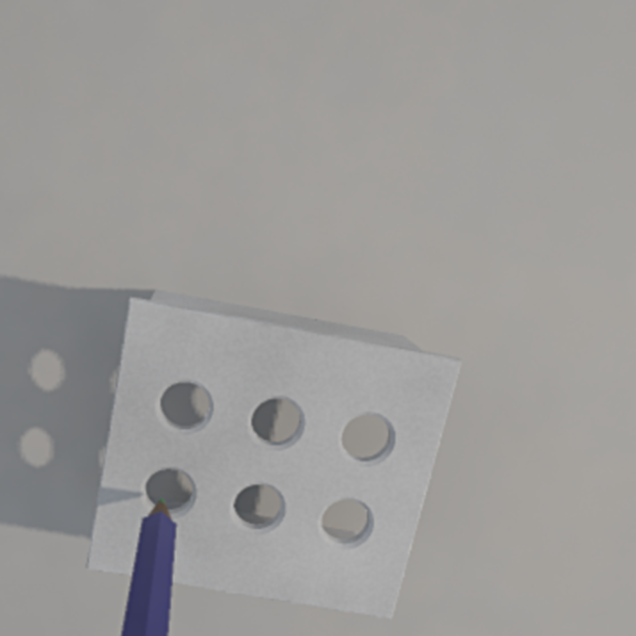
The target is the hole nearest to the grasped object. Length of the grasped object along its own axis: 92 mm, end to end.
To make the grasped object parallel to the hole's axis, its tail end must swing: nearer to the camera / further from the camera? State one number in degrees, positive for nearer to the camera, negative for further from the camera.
0
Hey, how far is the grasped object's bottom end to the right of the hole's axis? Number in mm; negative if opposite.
-1.2
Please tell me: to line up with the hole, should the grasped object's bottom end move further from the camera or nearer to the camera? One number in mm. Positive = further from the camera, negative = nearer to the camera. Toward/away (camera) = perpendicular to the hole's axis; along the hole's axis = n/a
-0.3
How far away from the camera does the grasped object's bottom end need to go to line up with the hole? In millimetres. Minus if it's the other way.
-0.3
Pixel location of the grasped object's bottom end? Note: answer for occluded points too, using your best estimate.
x=161, y=500
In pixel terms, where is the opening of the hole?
x=168, y=493
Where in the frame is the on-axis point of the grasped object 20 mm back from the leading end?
x=156, y=542
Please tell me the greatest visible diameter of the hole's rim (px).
49
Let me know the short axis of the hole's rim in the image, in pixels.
45
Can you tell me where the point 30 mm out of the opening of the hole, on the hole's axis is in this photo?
x=160, y=558
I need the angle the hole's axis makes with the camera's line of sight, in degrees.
23
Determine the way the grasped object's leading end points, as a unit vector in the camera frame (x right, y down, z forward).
[-0.01, -0.24, 0.97]
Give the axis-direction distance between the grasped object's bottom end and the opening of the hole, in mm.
3.5
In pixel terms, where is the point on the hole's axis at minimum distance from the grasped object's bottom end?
x=167, y=499
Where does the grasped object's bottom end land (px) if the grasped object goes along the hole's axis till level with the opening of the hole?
x=162, y=493
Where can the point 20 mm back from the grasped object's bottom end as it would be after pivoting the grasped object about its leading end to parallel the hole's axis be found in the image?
x=155, y=542
